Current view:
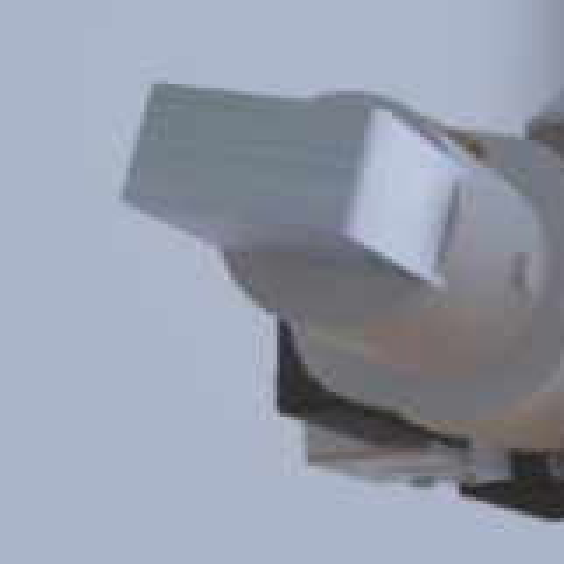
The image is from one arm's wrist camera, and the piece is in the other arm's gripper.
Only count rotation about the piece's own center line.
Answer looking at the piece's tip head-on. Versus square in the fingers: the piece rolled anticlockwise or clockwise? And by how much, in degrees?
15° clockwise
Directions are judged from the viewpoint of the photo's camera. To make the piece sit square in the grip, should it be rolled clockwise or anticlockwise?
Anticlockwise
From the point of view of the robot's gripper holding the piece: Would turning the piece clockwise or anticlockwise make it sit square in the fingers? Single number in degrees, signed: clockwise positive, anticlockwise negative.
15
